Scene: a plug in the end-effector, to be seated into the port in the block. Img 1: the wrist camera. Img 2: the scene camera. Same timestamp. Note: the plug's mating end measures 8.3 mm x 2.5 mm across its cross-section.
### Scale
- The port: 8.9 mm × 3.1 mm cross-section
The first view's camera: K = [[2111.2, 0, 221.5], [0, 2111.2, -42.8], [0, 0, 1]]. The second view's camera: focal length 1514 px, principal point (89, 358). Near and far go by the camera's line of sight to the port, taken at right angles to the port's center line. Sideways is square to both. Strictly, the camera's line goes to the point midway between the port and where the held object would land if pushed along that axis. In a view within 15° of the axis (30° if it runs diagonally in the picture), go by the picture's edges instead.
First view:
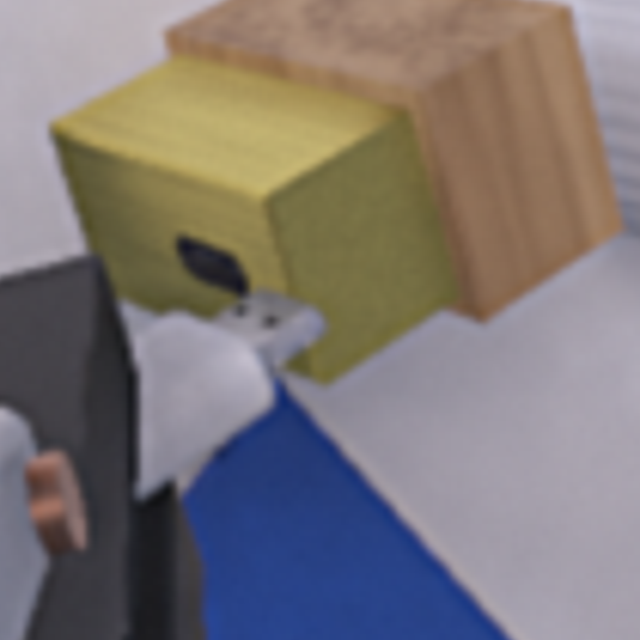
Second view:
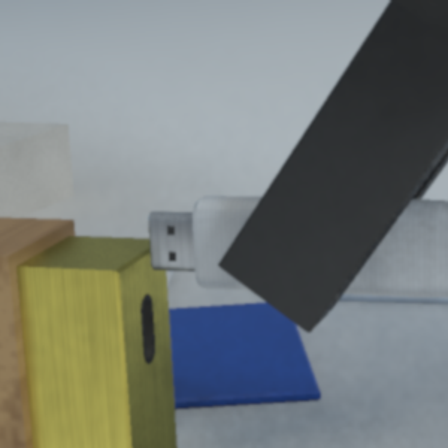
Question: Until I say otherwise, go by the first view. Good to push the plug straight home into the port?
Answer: Not yet. Move the plug 6.2 mm up in the image and 11.4 mm away from the camera. Then slide it straight in.
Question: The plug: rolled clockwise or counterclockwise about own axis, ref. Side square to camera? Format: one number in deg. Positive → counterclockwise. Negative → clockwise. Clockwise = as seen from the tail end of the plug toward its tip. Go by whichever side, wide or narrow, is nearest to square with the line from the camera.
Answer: -32
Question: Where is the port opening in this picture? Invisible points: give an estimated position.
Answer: (212, 265)
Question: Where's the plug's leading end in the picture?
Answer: (293, 308)
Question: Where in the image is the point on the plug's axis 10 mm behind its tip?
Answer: (192, 377)
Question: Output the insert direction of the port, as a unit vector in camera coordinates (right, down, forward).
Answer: [0.77, -0.39, 0.50]
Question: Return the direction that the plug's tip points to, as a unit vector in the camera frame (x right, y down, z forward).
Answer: [0.76, -0.43, 0.49]
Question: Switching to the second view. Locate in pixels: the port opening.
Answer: (148, 329)
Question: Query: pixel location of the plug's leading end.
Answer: (152, 240)
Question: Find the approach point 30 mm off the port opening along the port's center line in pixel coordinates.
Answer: (356, 341)
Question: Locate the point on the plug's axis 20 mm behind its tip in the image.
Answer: (293, 244)
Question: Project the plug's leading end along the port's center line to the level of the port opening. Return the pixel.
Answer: (141, 240)
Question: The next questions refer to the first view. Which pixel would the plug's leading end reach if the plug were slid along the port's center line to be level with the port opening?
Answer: (308, 299)
